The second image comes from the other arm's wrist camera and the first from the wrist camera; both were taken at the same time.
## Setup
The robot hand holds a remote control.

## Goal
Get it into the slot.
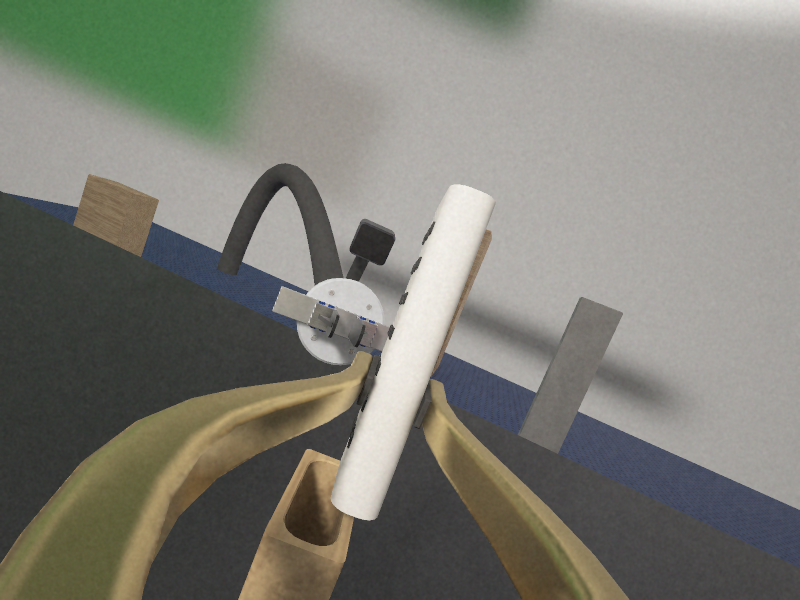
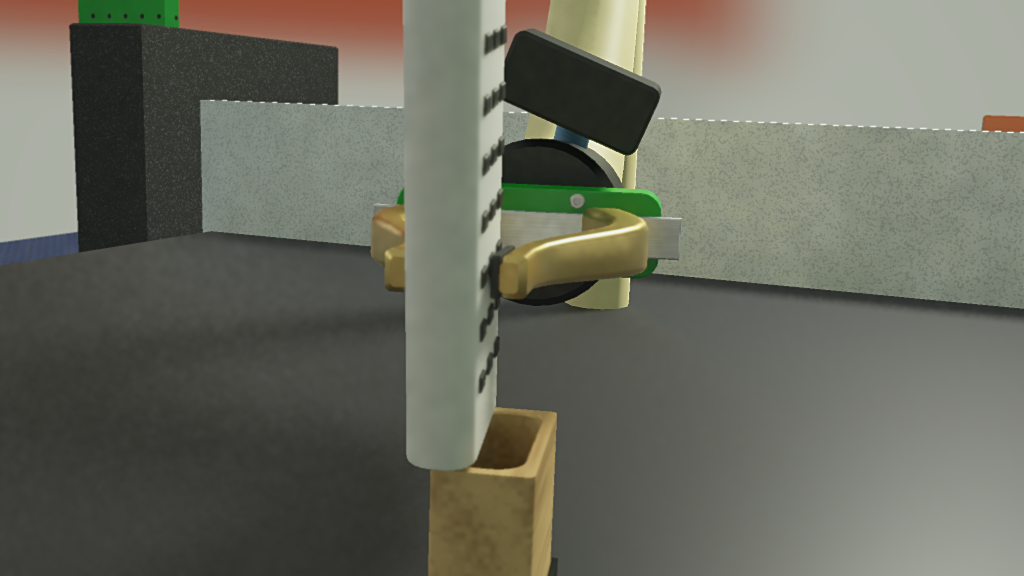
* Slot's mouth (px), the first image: (322, 495)
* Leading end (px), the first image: (357, 486)
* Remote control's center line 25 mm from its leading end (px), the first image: (383, 416)
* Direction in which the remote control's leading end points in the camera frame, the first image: [-0.36, 0.93, -0.03]
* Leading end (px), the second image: (454, 428)
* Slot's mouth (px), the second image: (499, 437)
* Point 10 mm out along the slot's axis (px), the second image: (500, 397)
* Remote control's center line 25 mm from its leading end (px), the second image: (454, 328)
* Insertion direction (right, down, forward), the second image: [-0.04, 0.98, 0.18]
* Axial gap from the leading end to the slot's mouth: 3.7 mm
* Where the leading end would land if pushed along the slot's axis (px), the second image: (453, 443)
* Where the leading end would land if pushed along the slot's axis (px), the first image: (353, 495)
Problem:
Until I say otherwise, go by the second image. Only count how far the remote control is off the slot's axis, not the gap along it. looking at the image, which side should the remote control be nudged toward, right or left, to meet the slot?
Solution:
right
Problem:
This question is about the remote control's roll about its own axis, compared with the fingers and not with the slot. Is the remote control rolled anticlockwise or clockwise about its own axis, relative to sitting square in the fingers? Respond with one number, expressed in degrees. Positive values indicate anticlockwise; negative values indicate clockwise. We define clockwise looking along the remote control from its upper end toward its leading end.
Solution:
1
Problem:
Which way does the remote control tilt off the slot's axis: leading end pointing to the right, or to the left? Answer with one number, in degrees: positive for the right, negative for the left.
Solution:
1
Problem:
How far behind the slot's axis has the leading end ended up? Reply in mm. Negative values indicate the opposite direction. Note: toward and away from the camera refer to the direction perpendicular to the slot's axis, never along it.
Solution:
-4.6
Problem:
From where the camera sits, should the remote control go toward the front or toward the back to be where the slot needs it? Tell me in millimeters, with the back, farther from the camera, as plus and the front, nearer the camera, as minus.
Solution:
+4.6 mm
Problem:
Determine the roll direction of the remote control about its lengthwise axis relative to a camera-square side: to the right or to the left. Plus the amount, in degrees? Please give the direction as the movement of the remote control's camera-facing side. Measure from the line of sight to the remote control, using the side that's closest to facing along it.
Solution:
Left, 11°
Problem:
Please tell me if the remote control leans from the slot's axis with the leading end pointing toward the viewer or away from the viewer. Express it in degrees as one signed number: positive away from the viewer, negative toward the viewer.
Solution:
8
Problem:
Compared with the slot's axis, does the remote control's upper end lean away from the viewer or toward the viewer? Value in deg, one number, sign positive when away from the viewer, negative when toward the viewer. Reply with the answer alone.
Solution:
-8
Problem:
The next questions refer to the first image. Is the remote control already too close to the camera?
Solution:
No
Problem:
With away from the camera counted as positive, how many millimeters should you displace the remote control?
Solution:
-6.9 mm
